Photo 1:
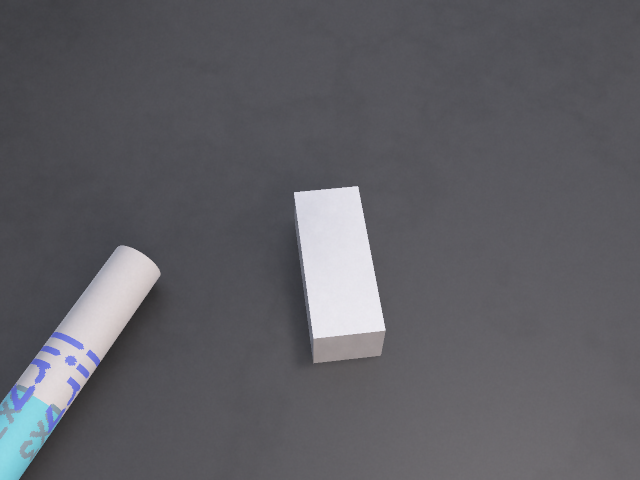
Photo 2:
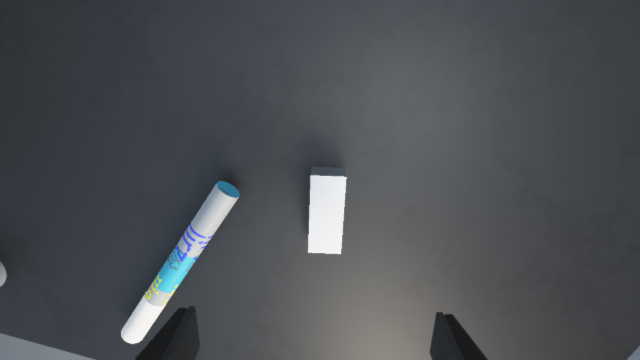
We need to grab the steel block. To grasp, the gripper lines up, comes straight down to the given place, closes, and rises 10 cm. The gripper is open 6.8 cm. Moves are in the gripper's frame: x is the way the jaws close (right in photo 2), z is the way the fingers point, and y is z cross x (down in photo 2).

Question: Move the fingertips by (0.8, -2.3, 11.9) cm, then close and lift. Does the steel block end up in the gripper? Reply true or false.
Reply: false

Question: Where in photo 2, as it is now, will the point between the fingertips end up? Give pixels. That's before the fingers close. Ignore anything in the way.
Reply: (333, 148)

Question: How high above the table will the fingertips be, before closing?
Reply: 0.7 cm
